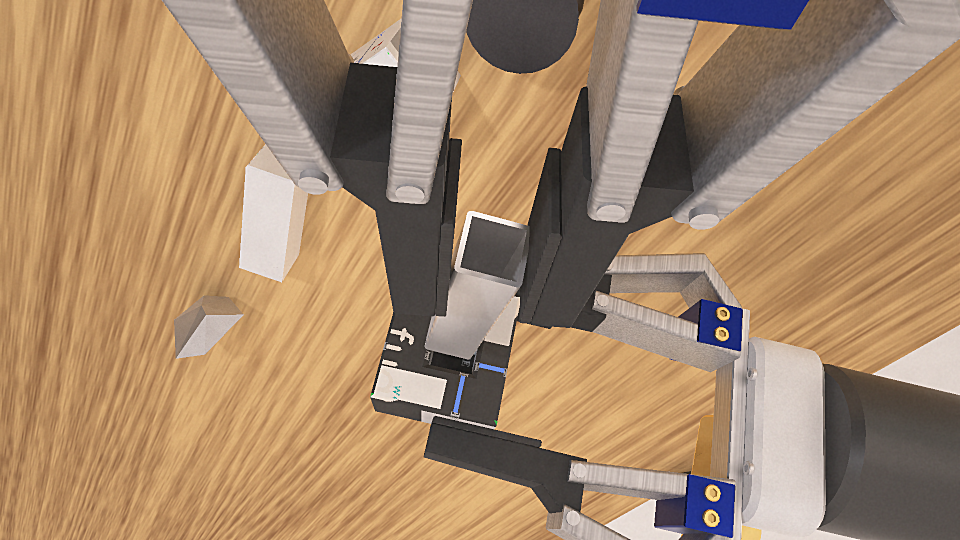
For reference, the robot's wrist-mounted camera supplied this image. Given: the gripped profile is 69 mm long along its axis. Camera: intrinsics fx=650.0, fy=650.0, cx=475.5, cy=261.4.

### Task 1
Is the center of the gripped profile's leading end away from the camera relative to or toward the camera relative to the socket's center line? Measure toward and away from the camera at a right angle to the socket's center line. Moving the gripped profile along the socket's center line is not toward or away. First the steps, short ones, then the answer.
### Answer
Leading end at [452, 331], socket at [455, 346]
Gap along the axis ≈ 19.7 mm
Pushed straight in, it lands at [450, 348]
Its miss has a component of 2.5 px toward the camera
Scale that way ≈ 2.84 px/mm
Offset = 2.5 / 2.84 = 0.9 mm
So: Toward

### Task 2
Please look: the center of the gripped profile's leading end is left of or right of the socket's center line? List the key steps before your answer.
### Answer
Leading end at [452, 331], socket at [455, 346]
Gap along the axis ≈ 19.7 mm
Pushed straight in, it lands at [450, 348]
Its miss has a component of 5.0 px left
Scale that way ≈ 2.92 px/mm
Offset = 5.0 / 2.92 = 1.7 mm
So: Left

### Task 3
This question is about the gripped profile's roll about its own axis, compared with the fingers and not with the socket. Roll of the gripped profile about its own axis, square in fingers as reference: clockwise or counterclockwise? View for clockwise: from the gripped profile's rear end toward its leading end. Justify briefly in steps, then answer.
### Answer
Across its leading end, its midline runs from [429, 325] to [475, 337]
Square in the fingers, that would run from [428, 329] to [476, 334]
So it's rolled about 8° clockwise
So: Clockwise

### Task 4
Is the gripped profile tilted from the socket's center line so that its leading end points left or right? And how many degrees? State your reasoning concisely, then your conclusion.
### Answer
Leading end at [452, 331]
50 mm back along its center line: [479, 277]
If it were straight, that would be at [461, 272]
The difference has a component of 18.5 px right
At about 4.11 px/mm, that's 18.5 / 4.11 = 4.5 mm
Its rear end leans asin(4.5 / 50) = 5° that way, so its leading end points left
So: Left, 5 degrees

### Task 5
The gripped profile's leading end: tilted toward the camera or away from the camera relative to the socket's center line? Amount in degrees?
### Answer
Away, 1 degree

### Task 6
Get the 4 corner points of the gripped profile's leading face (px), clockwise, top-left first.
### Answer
[434, 303], [480, 315], [470, 360], [423, 348]

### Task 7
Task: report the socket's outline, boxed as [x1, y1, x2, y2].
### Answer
[428, 320, 481, 373]
